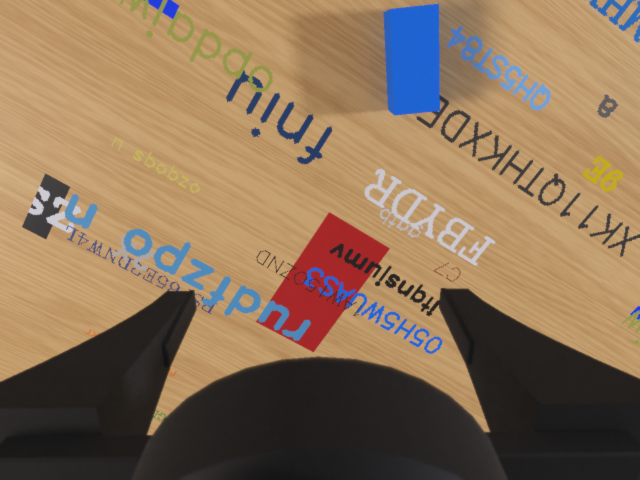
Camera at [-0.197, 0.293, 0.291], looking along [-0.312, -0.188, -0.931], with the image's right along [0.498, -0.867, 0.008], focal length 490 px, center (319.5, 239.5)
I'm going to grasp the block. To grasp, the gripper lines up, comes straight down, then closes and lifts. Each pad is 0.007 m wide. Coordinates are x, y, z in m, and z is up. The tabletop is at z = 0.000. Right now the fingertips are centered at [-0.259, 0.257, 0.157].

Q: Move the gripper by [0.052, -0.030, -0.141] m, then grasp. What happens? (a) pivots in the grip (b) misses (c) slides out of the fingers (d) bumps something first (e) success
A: b
